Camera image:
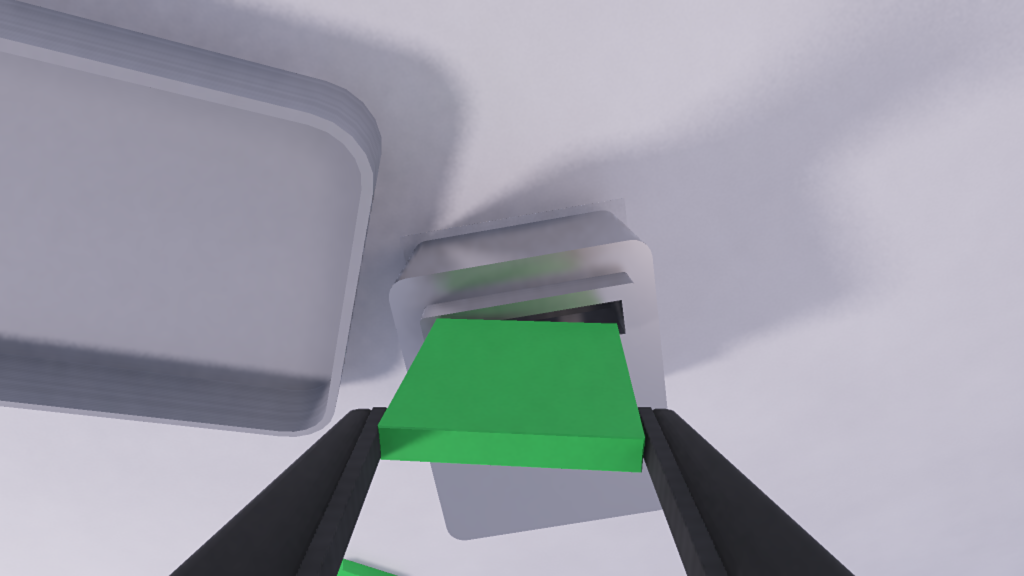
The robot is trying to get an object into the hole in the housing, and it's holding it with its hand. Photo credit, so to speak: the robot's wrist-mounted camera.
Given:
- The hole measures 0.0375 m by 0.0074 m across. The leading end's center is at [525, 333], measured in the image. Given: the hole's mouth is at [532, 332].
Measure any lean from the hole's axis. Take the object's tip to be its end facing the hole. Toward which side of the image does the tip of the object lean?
Right

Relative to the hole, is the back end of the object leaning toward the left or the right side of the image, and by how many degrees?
Toward the left side, 6 degrees

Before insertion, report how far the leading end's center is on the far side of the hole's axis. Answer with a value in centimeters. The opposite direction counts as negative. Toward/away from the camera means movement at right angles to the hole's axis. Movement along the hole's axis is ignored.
-0.08

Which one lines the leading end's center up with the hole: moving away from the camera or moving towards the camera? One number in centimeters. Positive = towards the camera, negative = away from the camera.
-0.08

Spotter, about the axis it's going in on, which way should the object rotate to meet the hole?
Counterclockwise

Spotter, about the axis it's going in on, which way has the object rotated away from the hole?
Clockwise

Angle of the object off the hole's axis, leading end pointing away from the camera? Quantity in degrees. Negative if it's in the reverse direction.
0
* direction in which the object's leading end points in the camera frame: [0.08, -0.32, 0.94]
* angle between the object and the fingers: 5°
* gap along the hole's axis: 0.20 cm
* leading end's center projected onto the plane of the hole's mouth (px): [525, 329]
